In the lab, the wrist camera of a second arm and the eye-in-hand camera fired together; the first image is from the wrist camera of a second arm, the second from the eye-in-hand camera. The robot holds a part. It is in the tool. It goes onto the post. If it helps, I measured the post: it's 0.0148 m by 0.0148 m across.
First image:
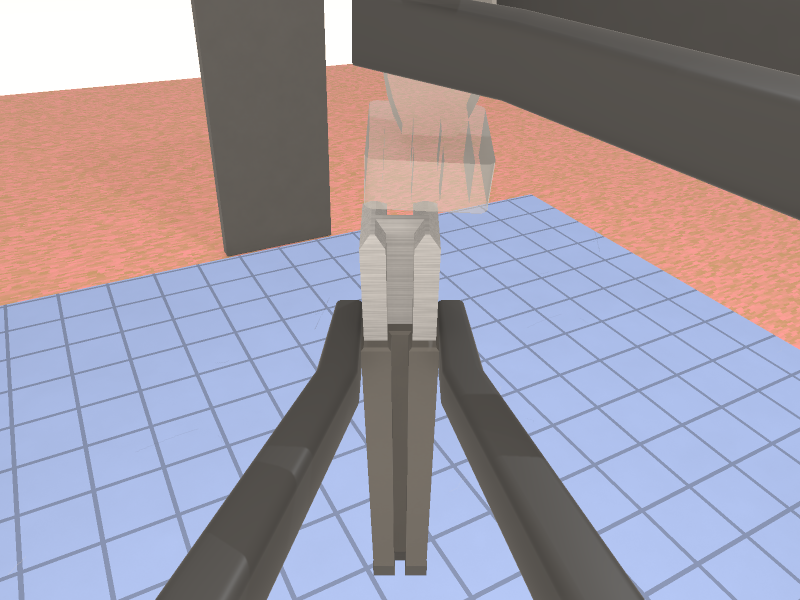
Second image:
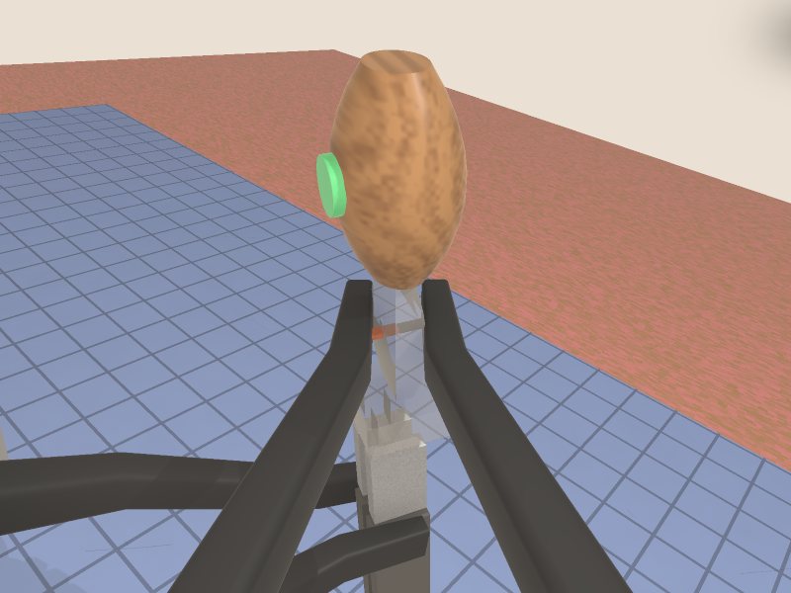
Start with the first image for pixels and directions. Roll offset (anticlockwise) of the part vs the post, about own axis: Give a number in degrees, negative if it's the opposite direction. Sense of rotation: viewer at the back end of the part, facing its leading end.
-0.4

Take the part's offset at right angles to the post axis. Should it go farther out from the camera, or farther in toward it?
Farther in toward the camera, 1.2 mm.

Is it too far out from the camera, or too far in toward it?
Too far out from the camera, 1.2 mm.

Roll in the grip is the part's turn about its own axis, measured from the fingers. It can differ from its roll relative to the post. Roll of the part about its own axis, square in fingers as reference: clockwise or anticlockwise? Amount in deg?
20.1° anticlockwise

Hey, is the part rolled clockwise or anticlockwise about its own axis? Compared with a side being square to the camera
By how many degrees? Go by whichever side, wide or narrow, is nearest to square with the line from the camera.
3.9° anticlockwise

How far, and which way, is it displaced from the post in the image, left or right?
4.4 mm right

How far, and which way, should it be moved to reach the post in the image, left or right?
4.4 mm left

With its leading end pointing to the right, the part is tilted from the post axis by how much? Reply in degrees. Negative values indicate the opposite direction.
-2.8

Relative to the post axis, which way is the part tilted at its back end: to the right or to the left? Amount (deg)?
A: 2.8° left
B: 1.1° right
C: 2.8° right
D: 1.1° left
C

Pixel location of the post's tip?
(399, 217)

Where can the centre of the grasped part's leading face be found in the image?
(424, 178)

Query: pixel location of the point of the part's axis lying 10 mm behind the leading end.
(428, 127)

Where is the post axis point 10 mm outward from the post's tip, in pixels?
(399, 170)

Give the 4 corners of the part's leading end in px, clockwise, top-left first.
(368, 147), (477, 152), (488, 215), (363, 209)

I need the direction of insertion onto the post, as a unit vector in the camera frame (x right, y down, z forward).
[0.00, 0.74, 0.68]

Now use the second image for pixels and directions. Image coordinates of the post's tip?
(388, 427)

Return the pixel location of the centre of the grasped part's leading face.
(397, 415)

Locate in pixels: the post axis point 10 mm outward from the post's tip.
(387, 397)

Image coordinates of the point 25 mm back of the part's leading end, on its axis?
(397, 335)

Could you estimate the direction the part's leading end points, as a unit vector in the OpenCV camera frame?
[0.01, 0.82, 0.58]

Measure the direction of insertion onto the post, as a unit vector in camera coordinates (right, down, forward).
[0.03, 0.84, 0.54]

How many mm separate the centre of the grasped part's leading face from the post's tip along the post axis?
7.6 mm

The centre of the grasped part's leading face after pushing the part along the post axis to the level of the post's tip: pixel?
(398, 438)

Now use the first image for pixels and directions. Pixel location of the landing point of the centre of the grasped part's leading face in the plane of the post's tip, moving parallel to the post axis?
(423, 213)
